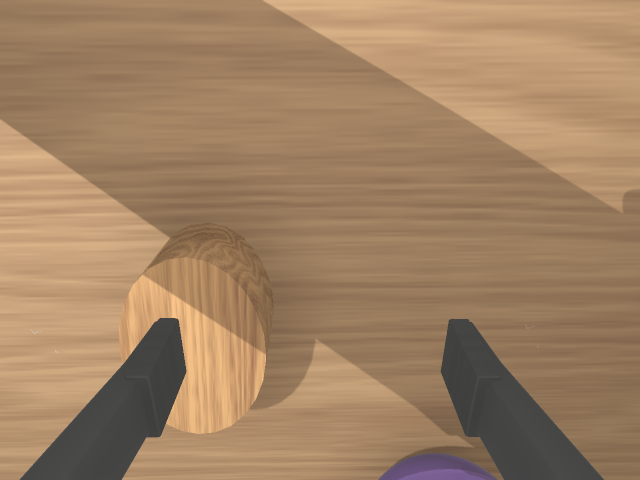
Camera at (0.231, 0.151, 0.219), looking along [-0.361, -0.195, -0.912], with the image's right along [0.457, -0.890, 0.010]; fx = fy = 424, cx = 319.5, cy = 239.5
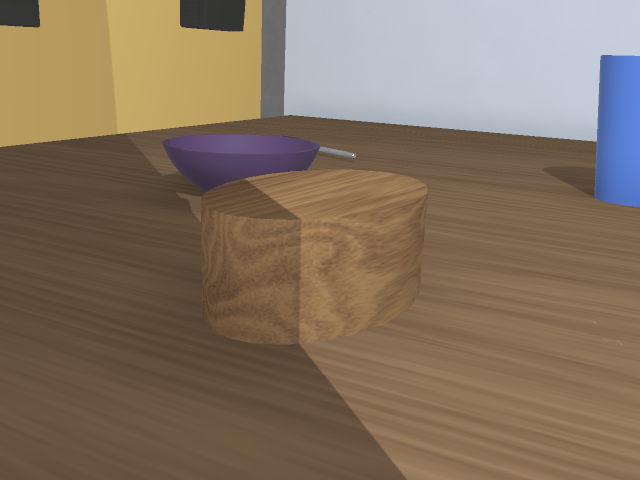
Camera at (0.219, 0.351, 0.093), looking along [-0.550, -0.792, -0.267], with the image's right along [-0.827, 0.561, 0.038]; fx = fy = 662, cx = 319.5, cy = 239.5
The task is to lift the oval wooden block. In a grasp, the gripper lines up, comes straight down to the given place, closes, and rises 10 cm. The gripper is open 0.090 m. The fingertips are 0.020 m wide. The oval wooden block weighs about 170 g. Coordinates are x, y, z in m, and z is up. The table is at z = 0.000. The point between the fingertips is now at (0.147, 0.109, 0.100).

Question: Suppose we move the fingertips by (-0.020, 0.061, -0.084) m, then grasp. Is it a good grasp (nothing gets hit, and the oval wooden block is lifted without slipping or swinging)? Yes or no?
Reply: No

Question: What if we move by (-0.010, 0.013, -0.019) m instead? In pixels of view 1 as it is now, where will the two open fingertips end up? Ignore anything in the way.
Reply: (154, 321) and (387, 322)

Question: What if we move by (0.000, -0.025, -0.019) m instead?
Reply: (258, 338) and (484, 338)
